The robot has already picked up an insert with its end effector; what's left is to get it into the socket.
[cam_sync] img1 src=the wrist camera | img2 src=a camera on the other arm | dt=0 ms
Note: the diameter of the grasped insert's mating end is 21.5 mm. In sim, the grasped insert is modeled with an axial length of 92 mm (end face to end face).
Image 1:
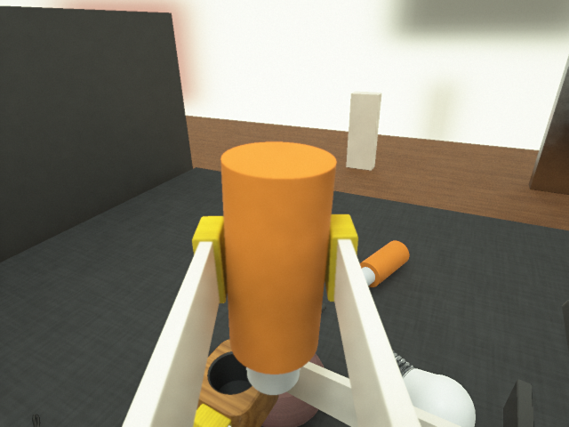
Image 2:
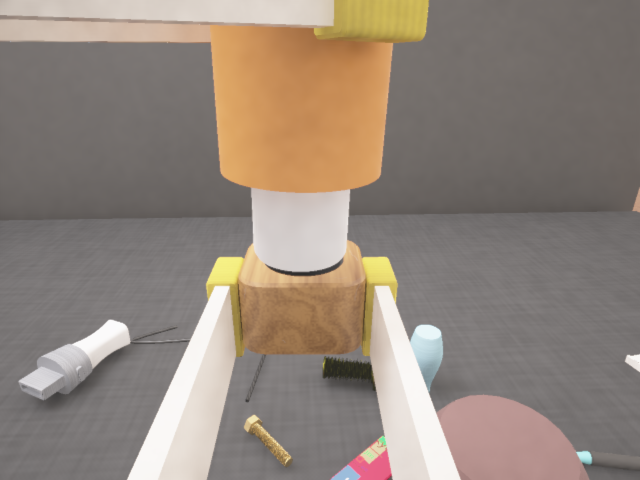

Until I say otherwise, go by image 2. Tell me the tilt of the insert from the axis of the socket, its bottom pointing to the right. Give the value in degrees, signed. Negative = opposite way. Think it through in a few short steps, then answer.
Bottom at (300, 250)
30 mm back along its center line: (301, 118)
If it were straight, that would be at (298, 118)
The difference has a component of 3.1 px to the right
At about 4.86 px/mm, that's 3.1 / 4.86 = 0.6 mm
Its upper end leans asin(0.6 / 30) = 1° that way, so its bottom points to the left
Answer: -1
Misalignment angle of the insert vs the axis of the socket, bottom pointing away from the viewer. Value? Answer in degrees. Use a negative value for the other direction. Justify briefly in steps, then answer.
If it were straight, the insert would be seen about 66° from end-on
It's seen about 64° from end-on
Its upper end leans 66 - 64 = 2° toward the viewer, so its bottom points away from the viewer
Answer: +2
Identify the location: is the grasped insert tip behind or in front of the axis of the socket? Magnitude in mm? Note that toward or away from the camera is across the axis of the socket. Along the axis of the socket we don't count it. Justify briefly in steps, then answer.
Image 2: bottom at (300, 250), socket at (303, 258)
Image 1: bottom at (273, 372), socket at (233, 371)
Let g be the gap along the axis, d the offset away from image 2's camera, and s the offset to the right in image 2
s ≈ -0.9 mm
In image 2 it looks 1.8 mm out along the axis: 0.91 g + 0.42 d = 1.8
In image 1 it looks 15.8 mm across the axis (right is positive): -0.77 d + 0.64 s = 15.8
Solving: g = 11.8 mm, d = -21.3 mm
Answer: In front, 21.3 mm
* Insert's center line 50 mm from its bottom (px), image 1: (275, 273)
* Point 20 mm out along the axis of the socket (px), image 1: (230, 338)
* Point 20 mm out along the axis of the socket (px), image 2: (303, 192)
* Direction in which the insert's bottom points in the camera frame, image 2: [-0.03, 0.91, 0.42]
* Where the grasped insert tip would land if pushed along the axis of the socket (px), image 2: (300, 294)
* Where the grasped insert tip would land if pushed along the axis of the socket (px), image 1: (274, 392)
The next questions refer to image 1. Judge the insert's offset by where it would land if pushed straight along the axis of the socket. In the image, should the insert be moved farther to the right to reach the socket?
No
